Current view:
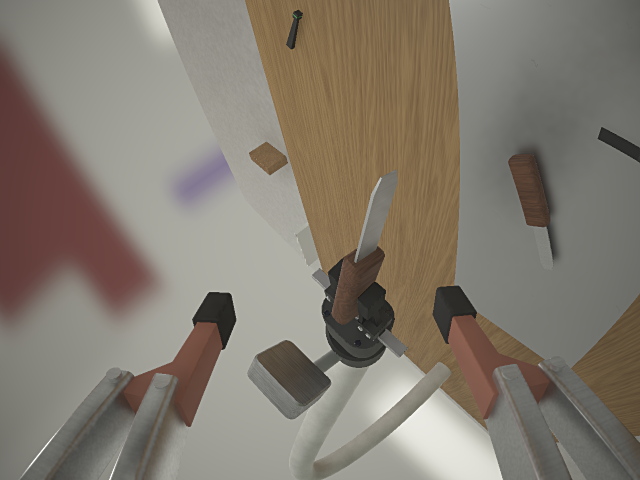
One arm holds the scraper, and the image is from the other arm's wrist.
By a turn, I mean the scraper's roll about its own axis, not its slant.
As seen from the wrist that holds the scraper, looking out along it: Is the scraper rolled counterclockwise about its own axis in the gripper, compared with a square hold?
yes
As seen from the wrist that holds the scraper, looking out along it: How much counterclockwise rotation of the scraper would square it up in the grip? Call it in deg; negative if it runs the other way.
-4
